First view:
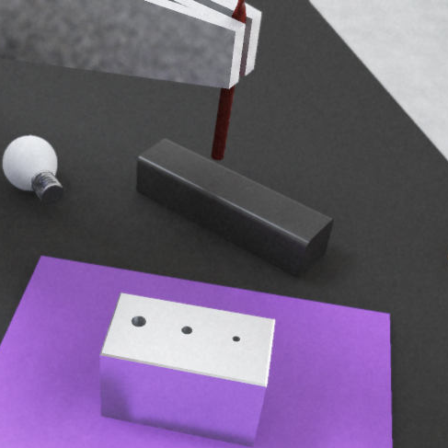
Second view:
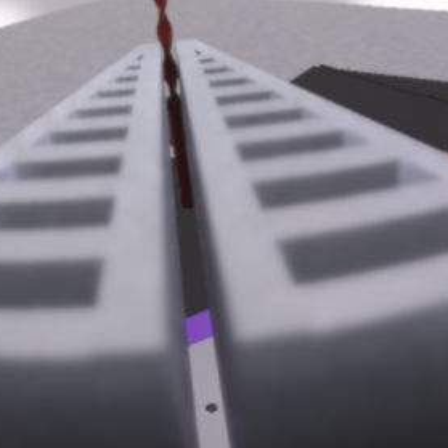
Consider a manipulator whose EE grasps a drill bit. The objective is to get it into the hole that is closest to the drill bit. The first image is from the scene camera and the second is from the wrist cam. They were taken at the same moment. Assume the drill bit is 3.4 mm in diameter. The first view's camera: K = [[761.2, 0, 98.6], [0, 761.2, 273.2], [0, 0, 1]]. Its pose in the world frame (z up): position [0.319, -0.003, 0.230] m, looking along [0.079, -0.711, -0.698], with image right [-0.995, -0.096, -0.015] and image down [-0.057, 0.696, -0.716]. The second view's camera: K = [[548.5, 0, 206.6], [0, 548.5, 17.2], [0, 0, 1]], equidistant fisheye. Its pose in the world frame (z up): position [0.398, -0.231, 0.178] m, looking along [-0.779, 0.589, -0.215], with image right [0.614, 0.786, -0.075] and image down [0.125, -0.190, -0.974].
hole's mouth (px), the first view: (186, 330)
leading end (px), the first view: (217, 157)
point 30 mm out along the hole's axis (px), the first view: (193, 265)
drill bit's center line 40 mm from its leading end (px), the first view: (239, 12)
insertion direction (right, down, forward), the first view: [0.01, 0.72, 0.70]
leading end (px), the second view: (189, 205)
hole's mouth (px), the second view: (211, 407)
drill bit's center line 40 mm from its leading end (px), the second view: (165, 39)
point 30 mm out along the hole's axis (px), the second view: (203, 343)
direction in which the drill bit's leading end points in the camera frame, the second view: [0.11, 0.97, 0.20]
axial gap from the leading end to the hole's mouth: 7.2 cm
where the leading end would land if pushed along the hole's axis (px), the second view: (211, 397)
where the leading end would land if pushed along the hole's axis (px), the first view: (196, 336)
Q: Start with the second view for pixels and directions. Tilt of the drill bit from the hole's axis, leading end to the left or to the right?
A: right
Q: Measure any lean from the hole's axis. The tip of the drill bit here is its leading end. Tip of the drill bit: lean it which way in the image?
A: Left
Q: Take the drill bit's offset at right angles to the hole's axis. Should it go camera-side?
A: Yes.
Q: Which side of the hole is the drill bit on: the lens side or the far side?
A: the far side
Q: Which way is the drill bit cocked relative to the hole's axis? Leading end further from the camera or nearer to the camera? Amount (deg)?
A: nearer, 1°
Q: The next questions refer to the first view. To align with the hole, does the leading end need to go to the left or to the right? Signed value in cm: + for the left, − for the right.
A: 0.4
